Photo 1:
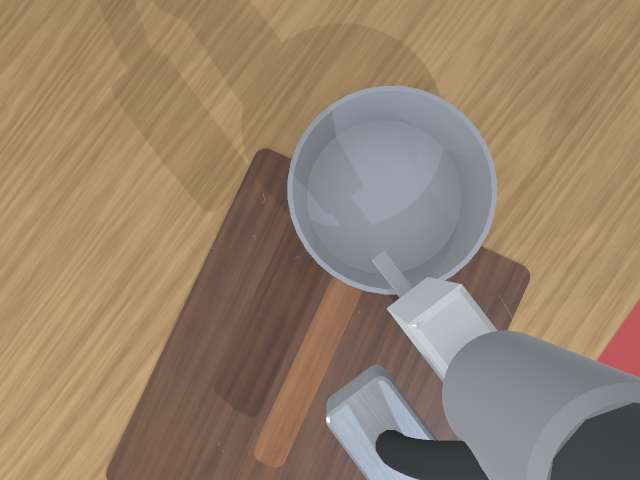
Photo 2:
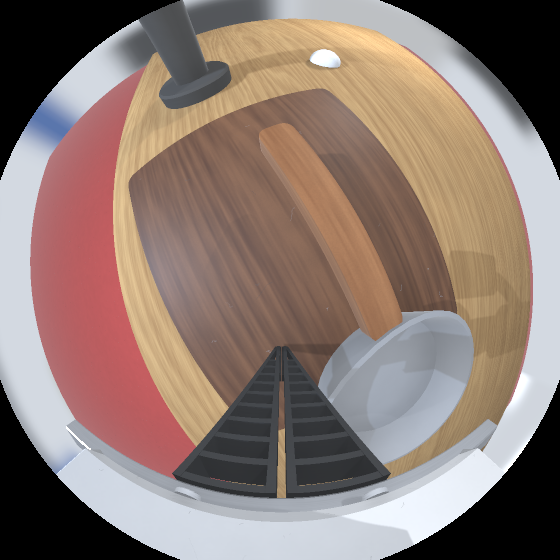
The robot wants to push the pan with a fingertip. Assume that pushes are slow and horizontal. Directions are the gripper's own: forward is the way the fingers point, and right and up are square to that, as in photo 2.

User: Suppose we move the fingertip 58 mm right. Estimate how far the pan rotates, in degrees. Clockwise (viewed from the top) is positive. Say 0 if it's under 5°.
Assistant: 16
